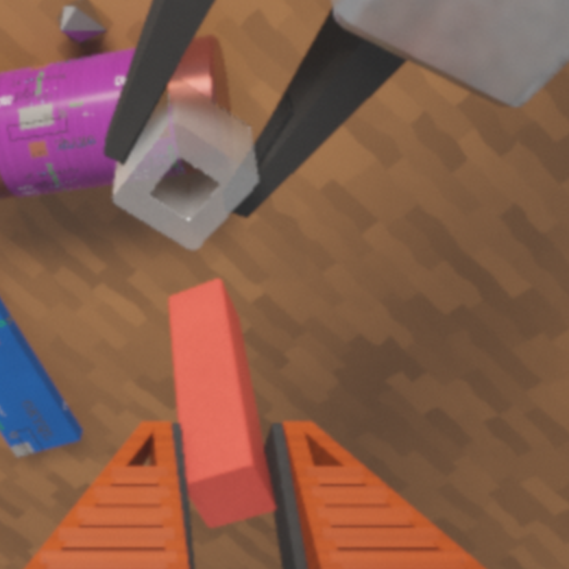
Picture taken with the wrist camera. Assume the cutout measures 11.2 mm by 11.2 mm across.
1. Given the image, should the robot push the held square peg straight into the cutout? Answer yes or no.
No. Tilt the held square peg's back end 3° left, pivoting on its tip. Turn it 31° counterclockwise, as seen from its back end. Move the held square peg 0.0034 m left and 0.0058 m to the near side. Then push it straight in.

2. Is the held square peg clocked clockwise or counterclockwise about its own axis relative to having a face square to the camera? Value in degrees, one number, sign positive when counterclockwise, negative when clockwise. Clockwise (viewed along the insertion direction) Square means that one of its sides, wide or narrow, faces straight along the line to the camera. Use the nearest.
15

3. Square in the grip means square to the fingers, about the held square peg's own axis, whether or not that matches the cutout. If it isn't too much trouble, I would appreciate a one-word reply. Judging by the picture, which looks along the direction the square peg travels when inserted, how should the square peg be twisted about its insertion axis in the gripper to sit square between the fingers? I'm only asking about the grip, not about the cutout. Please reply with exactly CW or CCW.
CW

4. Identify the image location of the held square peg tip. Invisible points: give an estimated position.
(204, 309)

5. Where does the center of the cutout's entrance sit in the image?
(184, 189)

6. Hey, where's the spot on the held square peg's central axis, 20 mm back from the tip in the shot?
(213, 378)

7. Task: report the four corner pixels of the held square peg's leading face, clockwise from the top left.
(167, 298), (220, 277), (240, 319), (188, 338)

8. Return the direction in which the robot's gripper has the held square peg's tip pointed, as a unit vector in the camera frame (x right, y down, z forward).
[0.04, -0.62, 0.79]

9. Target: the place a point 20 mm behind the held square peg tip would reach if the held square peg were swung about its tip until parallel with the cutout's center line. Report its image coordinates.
(206, 380)

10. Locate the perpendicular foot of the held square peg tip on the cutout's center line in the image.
(185, 284)

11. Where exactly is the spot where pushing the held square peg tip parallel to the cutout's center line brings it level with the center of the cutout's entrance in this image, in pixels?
(200, 212)
